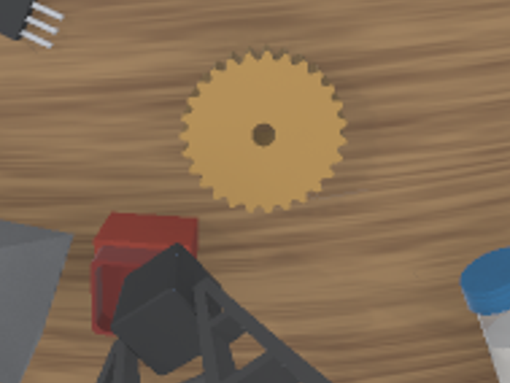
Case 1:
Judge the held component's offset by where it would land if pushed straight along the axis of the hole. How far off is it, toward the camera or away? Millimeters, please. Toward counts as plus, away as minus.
+12 mm
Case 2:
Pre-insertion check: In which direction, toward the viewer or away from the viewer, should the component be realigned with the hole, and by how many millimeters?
Away from the viewer, 12 mm
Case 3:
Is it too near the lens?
Yes
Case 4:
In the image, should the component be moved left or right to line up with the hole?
Left
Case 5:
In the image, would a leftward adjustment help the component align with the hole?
Yes
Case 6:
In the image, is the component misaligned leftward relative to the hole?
No
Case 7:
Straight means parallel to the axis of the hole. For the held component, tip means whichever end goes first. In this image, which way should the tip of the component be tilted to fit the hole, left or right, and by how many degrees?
Right, 5 degrees
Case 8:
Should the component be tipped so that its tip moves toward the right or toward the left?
Its tip should move toward the right.
